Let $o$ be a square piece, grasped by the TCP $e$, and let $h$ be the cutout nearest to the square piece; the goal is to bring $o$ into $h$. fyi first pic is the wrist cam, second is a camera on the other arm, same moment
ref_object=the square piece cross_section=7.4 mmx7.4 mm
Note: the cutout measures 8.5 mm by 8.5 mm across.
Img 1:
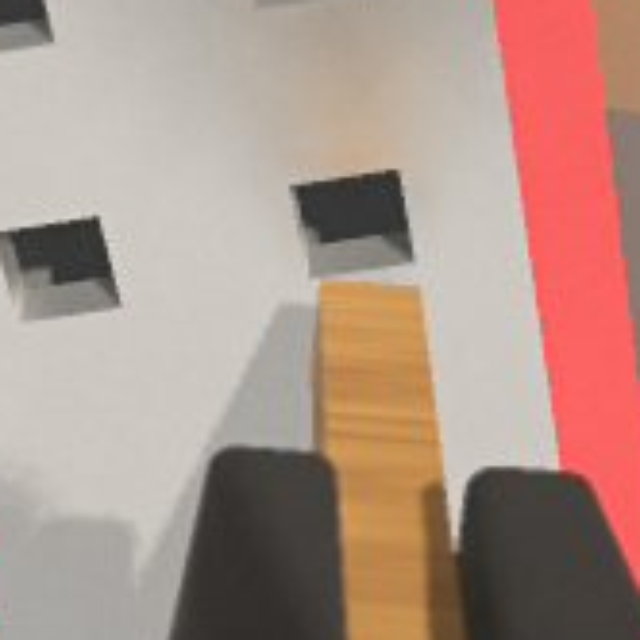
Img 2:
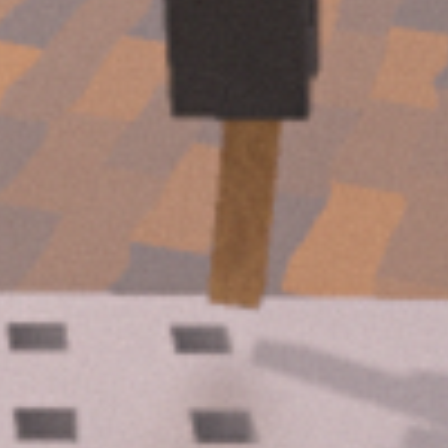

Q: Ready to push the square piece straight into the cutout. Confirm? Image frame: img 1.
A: Not yet. Roll the square piece 15 degrees anticlockwise, as seen from its rear end. Shift the square piece 4.4 mm toward the viewer. Then guide it straight in.
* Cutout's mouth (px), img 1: (352, 224)
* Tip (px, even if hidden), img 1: (364, 321)
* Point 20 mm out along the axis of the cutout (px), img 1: (363, 373)
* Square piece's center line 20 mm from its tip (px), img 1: (377, 488)
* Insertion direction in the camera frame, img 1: [0.02, -0.43, 0.90]
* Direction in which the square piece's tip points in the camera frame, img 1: [0.02, -0.43, 0.90]
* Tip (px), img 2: (236, 296)
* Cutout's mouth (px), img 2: (201, 339)
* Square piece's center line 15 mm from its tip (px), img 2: (245, 199)
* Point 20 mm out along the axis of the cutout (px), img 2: (213, 211)
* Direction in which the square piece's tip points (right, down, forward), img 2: [0.01, 0.86, 0.52]
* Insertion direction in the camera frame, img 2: [0.01, 0.86, 0.52]
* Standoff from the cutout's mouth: 6.9 mm
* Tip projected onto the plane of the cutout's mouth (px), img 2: (231, 339)
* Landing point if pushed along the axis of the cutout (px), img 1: (361, 272)
